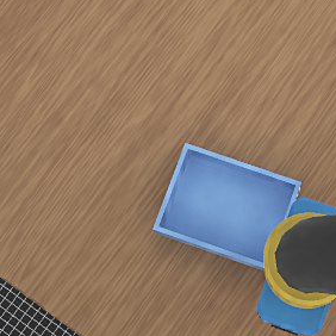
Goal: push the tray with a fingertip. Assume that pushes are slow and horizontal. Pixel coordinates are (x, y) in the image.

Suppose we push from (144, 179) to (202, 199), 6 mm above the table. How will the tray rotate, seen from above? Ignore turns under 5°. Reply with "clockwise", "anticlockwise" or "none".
none
